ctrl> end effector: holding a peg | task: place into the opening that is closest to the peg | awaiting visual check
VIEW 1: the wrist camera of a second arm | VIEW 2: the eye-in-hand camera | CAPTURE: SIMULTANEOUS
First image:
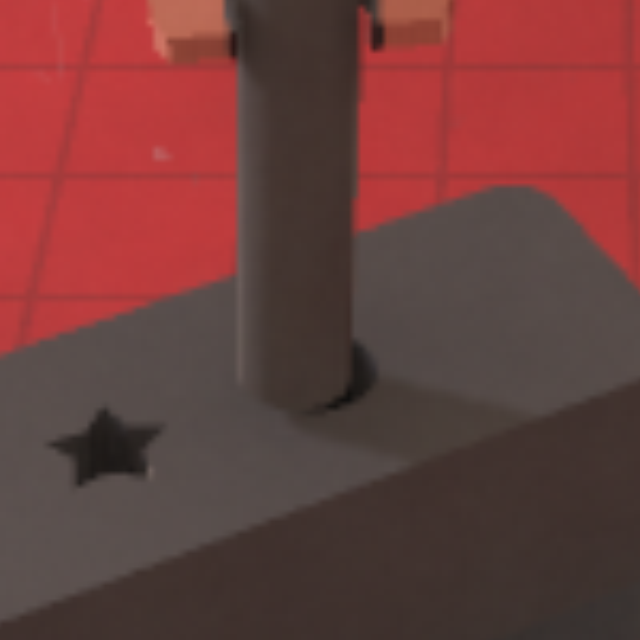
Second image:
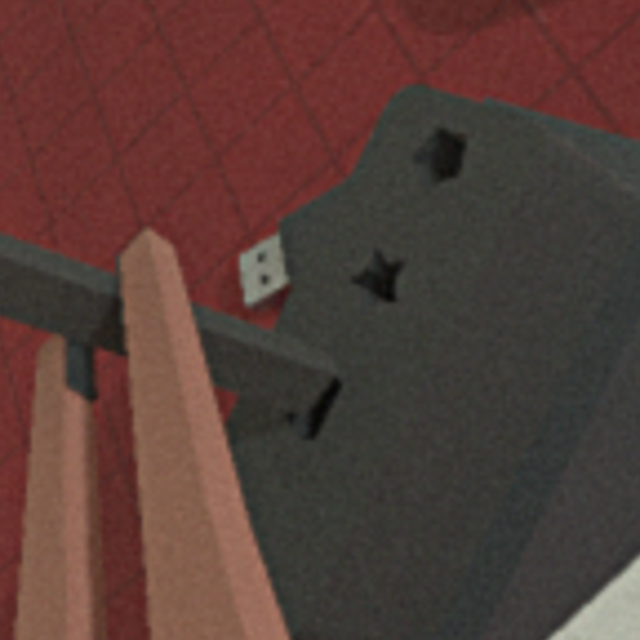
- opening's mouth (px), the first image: (318, 372)
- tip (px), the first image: (294, 373)
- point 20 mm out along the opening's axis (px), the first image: (303, 184)
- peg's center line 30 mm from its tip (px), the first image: (299, 73)
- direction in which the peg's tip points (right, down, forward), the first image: [-0.08, 0.76, 0.65]
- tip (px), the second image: (311, 381)
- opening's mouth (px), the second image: (315, 405)
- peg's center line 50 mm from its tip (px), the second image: (27, 283)
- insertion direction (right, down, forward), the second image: [0.74, 0.40, 0.54]
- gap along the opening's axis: 1.7 mm
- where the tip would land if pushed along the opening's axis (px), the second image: (319, 385)
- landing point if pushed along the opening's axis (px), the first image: (295, 388)

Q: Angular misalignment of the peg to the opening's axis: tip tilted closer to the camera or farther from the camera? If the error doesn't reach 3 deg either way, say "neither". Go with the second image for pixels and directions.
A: neither

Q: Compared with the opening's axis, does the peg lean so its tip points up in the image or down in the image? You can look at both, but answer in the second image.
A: up

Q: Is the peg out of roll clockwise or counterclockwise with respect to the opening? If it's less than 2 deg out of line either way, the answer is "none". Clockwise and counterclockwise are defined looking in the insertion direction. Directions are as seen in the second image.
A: clockwise

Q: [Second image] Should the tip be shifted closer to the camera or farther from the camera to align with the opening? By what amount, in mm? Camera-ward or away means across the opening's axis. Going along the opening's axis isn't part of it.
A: closer, 0.8 mm

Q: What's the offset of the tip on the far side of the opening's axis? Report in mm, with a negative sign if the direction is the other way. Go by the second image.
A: 0.8
